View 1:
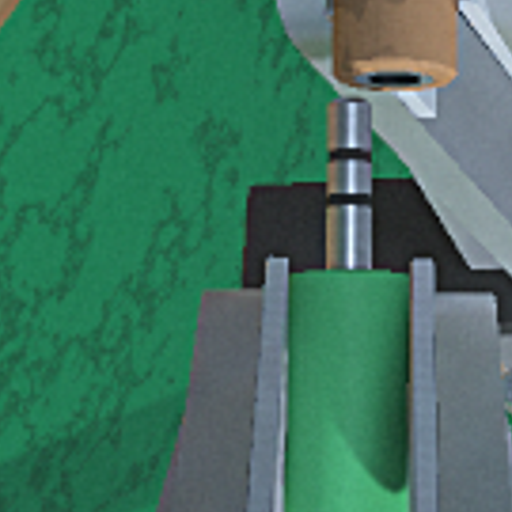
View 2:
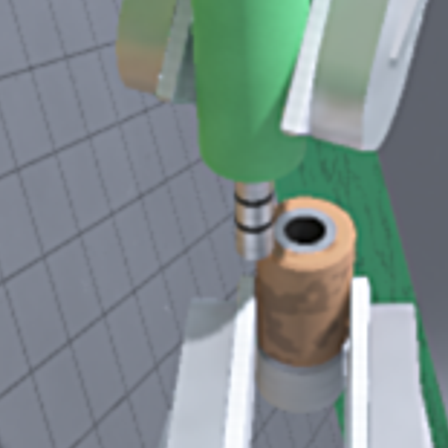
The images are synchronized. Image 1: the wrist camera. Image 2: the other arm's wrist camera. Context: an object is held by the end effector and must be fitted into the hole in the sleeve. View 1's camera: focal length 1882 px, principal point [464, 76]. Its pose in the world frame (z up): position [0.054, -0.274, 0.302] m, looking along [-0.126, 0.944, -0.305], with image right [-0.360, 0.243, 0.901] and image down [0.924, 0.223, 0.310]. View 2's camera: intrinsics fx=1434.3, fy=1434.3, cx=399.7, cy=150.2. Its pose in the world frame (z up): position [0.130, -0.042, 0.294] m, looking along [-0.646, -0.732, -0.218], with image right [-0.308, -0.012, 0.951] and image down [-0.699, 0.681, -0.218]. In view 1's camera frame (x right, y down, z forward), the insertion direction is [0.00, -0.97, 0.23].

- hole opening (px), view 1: [394, 78]
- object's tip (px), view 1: [350, 99]
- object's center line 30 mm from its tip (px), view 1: [346, 486]
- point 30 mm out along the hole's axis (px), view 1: [389, 476]
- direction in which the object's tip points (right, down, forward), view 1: [0.00, -0.98, 0.20]
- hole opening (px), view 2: [305, 230]
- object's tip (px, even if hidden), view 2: [254, 249]
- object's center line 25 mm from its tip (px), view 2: [251, 49]
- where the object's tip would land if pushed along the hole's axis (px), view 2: [254, 254]
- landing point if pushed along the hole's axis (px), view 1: [350, 91]
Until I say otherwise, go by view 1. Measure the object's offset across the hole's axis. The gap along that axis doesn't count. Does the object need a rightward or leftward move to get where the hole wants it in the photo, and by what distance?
Rightward, 3.4 mm
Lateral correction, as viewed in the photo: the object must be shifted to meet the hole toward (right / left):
Right
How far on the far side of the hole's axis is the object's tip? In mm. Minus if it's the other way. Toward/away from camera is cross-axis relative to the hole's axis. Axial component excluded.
4.7
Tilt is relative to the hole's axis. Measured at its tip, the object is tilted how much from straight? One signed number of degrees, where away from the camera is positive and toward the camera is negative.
-2°
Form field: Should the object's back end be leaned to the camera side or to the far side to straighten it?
The back end should be leaned 2° to the camera side.
